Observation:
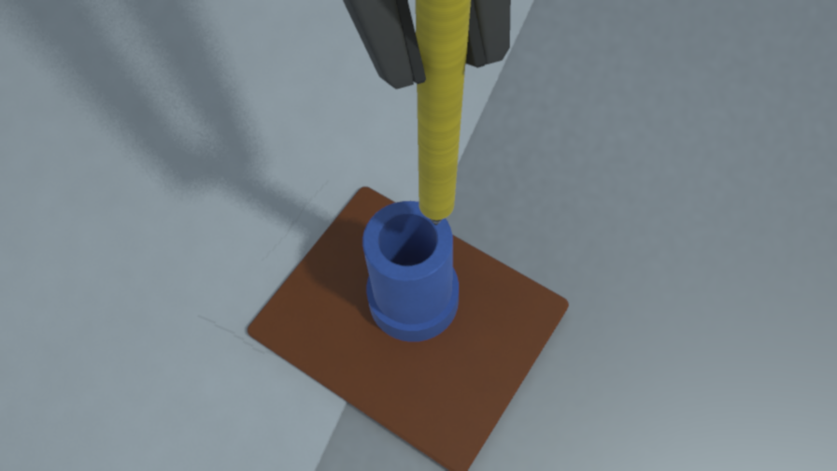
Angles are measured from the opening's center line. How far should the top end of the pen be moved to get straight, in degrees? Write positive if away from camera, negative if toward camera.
+4°
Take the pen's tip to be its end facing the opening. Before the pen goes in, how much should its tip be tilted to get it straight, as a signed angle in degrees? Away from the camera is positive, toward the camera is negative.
-4°
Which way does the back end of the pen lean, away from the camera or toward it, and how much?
Toward the camera, 4 degrees.
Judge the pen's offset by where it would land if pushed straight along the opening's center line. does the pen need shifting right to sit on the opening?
no
